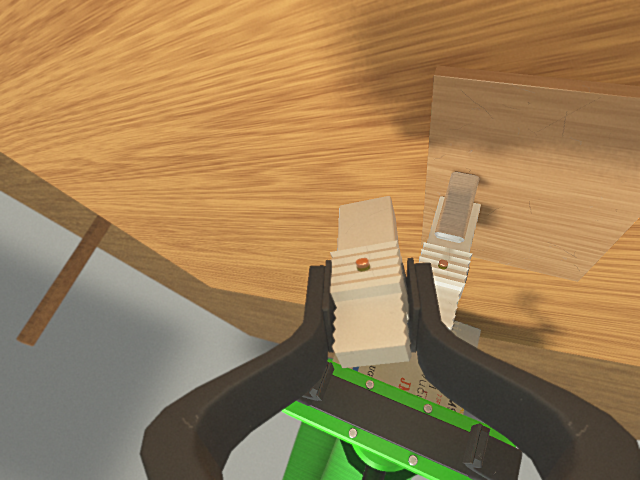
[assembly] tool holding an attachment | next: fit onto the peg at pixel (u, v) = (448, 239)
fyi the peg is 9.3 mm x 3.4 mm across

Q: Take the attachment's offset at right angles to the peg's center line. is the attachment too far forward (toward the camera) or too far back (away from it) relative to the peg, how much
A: too far forward, 14.1 mm
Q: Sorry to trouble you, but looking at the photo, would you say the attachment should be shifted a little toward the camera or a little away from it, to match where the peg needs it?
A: away
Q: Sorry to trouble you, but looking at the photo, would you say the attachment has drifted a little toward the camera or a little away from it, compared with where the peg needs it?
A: toward
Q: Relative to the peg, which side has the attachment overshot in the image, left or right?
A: Left
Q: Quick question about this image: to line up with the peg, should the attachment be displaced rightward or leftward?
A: It should be displaced rightward.
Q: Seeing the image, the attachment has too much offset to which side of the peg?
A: The left
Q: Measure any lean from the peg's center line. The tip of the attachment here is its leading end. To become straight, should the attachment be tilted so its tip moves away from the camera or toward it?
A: It should be tilted so its tip moves toward the camera.
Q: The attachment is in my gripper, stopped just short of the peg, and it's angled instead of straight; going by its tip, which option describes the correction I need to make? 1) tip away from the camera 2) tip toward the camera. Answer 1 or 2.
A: 2
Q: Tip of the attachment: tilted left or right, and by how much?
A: Left by 16°
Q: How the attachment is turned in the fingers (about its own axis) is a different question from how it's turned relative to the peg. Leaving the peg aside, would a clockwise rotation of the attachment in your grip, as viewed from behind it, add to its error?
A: No
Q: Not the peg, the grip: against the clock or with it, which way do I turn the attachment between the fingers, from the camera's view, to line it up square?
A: with
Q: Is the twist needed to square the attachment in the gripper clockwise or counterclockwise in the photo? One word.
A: clockwise
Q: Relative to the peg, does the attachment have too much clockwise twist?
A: No.
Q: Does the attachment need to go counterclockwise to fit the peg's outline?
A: No
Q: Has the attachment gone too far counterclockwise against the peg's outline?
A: Yes
